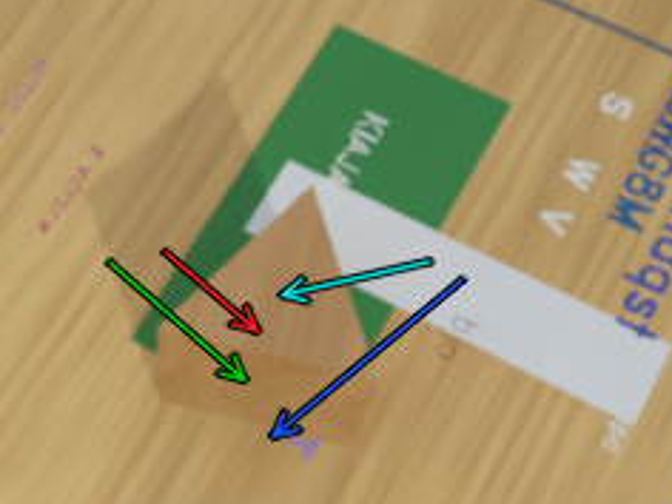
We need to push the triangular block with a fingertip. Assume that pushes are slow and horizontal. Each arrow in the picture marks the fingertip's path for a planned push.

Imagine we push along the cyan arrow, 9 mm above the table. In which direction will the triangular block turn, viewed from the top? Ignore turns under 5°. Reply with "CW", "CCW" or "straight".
CCW
